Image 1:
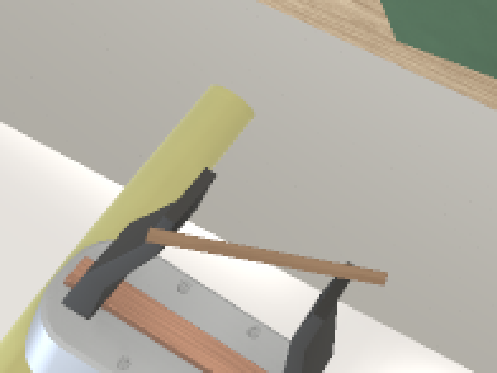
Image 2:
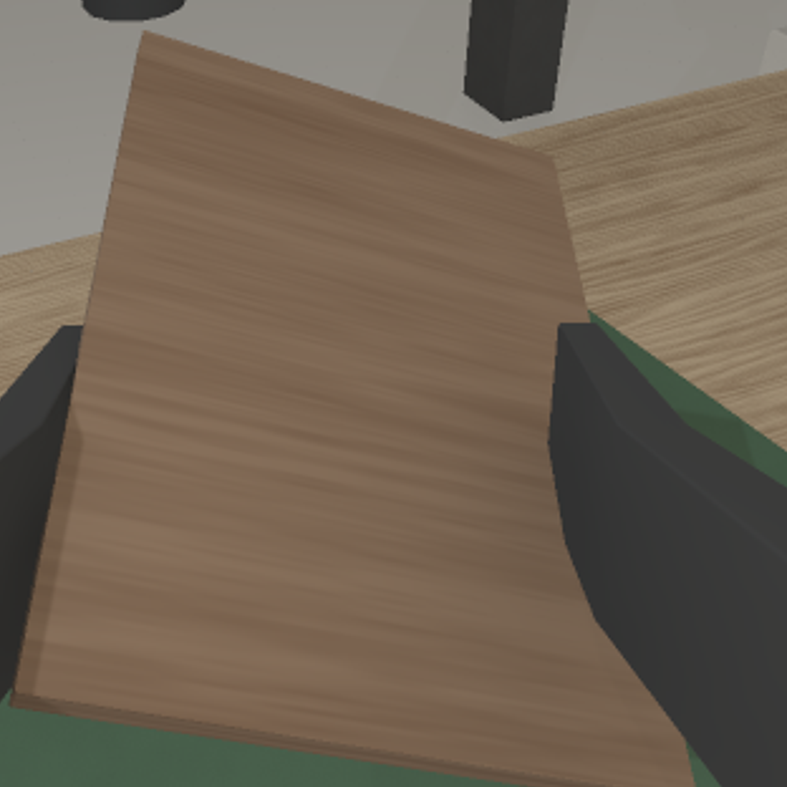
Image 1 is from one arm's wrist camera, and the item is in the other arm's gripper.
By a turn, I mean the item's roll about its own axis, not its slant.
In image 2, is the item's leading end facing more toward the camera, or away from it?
away
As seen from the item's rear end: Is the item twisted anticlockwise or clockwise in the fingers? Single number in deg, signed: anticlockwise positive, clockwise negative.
-21
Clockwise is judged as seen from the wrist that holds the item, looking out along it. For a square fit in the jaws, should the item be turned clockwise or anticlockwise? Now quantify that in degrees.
anticlockwise, 21 deg
